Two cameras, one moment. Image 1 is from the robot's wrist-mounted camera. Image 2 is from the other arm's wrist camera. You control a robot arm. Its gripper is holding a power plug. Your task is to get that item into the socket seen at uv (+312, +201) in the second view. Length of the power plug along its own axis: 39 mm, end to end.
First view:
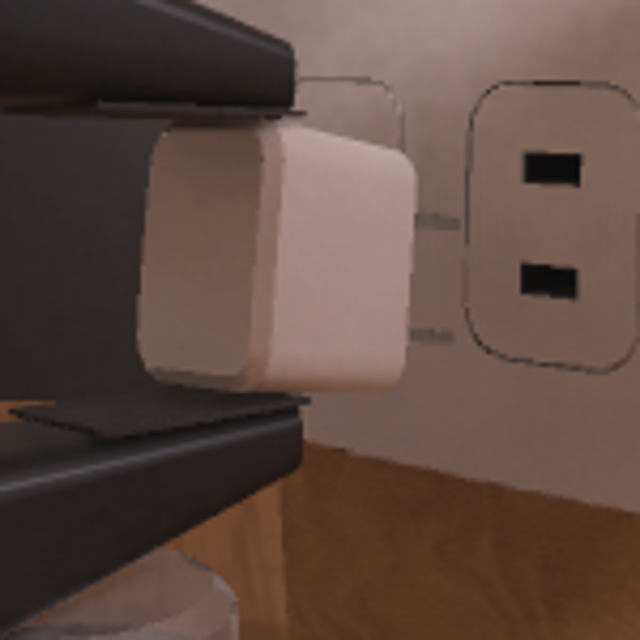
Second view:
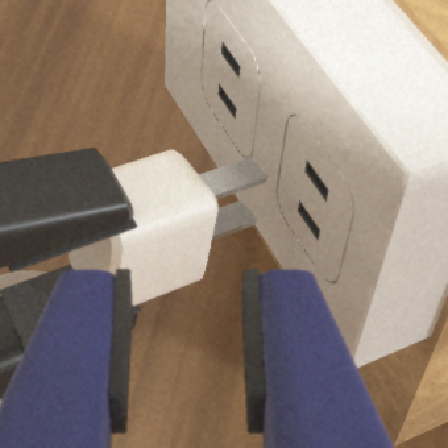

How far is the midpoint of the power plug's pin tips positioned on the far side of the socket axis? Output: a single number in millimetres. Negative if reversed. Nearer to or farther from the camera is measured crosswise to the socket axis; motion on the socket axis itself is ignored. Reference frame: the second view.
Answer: 12

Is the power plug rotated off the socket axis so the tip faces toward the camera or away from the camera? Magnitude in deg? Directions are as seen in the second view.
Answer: away, 10 degrees

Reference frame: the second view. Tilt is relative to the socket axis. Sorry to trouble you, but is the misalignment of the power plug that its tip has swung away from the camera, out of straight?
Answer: Yes

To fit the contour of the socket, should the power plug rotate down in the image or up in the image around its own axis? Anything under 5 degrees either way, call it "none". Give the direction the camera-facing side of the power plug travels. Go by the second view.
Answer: none

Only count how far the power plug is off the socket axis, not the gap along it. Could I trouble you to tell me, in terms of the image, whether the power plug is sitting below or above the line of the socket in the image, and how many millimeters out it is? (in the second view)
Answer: Above, 6 mm

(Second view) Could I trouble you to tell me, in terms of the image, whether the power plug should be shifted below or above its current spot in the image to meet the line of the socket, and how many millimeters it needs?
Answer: Below, 6 mm

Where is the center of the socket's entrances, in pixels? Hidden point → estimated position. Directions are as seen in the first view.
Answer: (549, 225)

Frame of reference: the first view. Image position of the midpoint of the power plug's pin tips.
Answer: (437, 280)

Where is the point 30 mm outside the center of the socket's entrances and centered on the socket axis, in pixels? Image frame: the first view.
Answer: (363, 235)

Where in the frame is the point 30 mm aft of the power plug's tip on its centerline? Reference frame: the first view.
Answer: (259, 258)

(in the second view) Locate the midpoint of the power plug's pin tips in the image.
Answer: (254, 190)

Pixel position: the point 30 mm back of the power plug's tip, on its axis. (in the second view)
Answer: (128, 235)

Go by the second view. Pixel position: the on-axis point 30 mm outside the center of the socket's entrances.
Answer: (175, 252)

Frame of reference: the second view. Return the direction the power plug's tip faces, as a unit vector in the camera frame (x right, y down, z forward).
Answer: [0.85, -0.30, 0.44]

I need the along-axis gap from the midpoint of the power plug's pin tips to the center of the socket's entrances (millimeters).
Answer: 6 mm

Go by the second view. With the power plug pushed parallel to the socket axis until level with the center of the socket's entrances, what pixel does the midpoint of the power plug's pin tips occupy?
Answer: (280, 181)

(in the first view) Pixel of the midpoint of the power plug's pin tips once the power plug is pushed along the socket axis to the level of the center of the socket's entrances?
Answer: (471, 276)

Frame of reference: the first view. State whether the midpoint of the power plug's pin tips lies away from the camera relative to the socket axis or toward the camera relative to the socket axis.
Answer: away

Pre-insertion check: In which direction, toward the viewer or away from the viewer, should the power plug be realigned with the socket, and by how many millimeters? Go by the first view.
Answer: Toward the viewer, 13 mm

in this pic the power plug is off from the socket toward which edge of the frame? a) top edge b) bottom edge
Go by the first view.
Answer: b
